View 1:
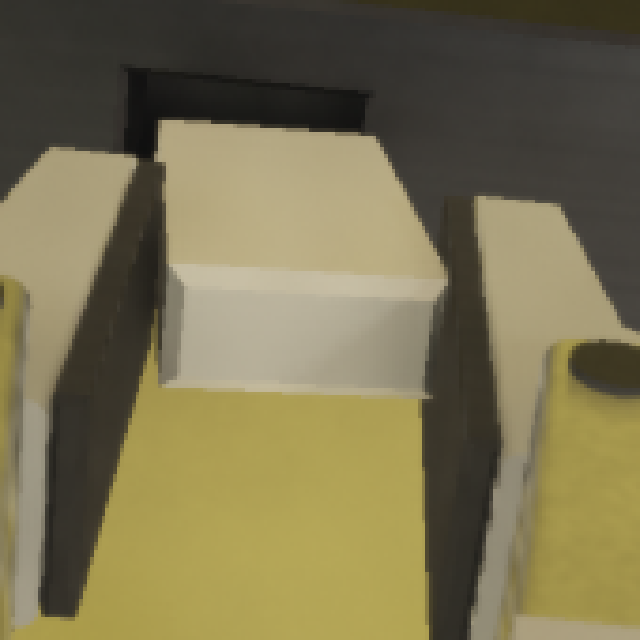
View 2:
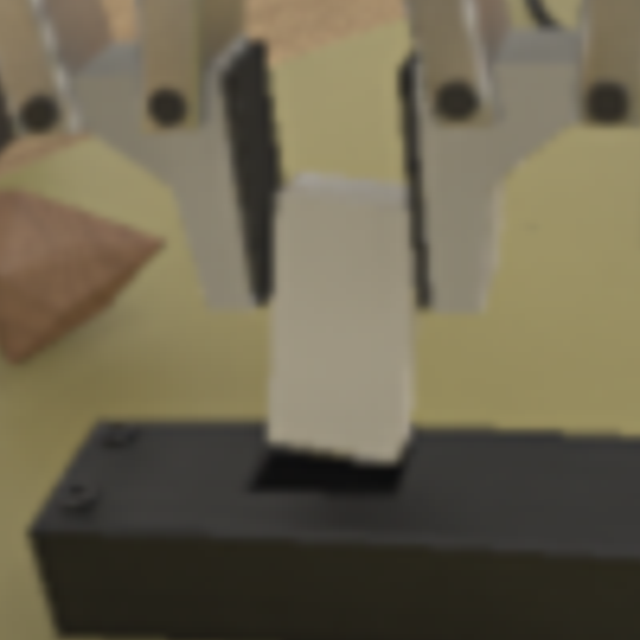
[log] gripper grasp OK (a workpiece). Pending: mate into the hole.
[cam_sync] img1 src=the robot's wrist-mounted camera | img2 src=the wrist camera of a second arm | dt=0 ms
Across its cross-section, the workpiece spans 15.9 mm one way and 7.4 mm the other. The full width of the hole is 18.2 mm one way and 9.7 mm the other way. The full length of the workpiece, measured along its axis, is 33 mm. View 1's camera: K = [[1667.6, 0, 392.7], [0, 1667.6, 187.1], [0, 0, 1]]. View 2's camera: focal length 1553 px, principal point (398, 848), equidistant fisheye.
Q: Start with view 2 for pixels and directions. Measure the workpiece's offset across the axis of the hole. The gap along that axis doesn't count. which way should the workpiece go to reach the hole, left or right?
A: left
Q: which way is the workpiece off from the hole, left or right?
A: right
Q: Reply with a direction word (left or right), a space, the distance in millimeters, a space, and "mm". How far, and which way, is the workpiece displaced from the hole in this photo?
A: right 1.7 mm
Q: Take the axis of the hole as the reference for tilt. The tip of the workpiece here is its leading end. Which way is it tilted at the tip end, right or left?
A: left
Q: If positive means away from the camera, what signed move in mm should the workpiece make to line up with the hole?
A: +0.7 mm
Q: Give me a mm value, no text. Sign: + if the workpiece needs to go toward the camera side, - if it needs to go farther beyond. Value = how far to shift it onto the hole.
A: -0.7
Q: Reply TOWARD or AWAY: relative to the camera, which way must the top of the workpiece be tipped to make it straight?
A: TOWARD
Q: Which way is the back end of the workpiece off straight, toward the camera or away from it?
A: Away from the camera, by 4°.
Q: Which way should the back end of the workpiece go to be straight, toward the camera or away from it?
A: Toward the camera, by 4°.
